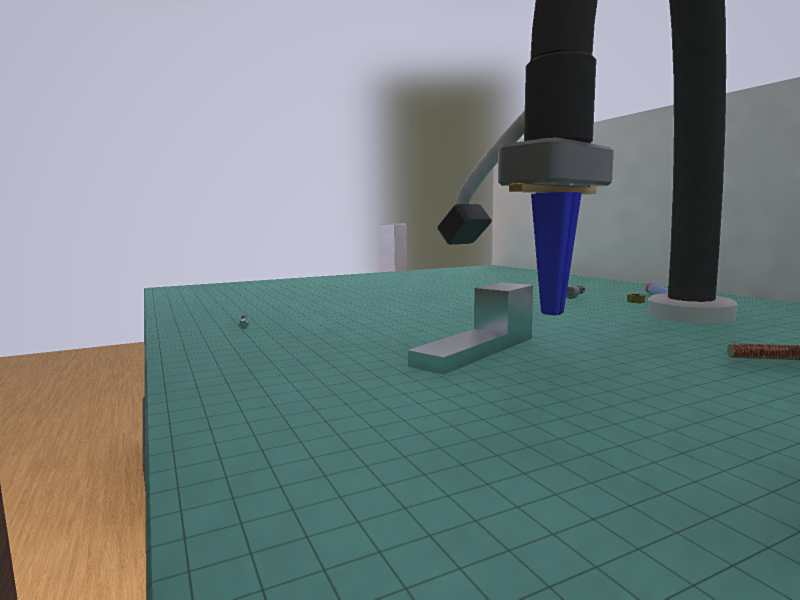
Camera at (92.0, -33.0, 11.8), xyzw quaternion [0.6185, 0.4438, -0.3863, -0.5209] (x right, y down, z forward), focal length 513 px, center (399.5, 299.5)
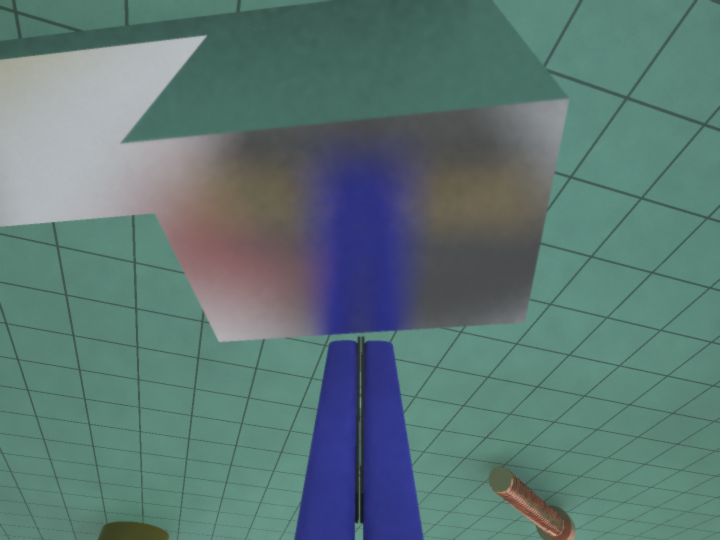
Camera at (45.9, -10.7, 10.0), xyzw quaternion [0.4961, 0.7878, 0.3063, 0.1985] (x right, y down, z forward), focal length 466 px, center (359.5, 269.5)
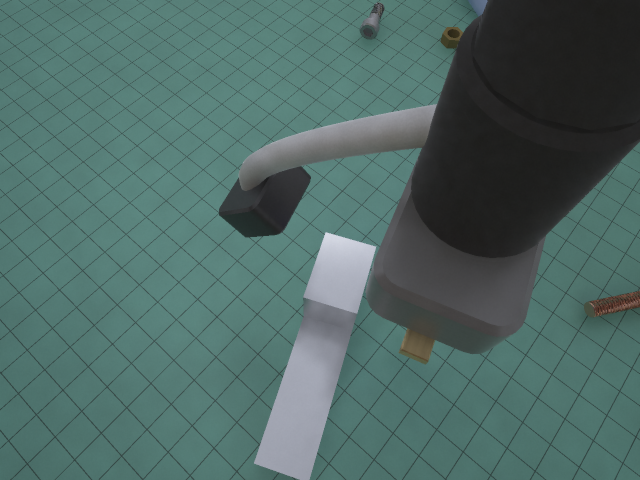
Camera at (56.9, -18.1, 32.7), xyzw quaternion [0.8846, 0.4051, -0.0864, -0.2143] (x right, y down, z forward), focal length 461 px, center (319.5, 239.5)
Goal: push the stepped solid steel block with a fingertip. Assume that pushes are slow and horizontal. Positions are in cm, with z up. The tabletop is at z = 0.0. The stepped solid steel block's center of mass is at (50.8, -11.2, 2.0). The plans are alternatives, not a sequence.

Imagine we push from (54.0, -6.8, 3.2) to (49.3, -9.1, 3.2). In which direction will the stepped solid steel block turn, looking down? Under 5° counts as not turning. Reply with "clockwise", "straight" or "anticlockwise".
anticlockwise

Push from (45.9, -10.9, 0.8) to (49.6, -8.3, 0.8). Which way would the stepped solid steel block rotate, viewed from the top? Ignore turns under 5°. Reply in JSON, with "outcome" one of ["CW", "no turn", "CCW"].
{"outcome": "CW"}

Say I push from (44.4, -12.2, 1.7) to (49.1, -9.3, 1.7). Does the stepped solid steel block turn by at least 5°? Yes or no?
Yes

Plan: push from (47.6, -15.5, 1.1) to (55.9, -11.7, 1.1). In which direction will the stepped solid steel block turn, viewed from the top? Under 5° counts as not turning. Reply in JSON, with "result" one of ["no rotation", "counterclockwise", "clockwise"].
{"result": "counterclockwise"}

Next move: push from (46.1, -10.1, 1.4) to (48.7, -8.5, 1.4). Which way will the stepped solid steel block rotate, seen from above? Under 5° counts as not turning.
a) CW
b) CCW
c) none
a

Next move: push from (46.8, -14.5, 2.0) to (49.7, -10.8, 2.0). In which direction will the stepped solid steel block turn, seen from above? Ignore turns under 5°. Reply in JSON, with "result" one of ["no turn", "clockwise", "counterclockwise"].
{"result": "clockwise"}

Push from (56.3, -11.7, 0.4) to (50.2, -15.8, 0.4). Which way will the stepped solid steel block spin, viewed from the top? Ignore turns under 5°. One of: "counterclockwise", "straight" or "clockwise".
clockwise

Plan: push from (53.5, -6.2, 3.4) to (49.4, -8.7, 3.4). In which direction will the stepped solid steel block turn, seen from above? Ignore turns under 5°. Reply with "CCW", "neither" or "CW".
CCW

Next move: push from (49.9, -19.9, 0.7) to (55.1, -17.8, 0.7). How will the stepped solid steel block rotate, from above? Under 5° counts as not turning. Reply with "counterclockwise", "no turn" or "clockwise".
counterclockwise

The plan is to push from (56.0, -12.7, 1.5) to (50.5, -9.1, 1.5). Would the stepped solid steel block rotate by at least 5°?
Yes

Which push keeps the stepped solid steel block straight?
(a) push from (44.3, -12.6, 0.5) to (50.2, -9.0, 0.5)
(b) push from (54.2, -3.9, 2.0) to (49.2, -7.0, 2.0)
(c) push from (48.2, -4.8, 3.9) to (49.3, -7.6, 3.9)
(c)
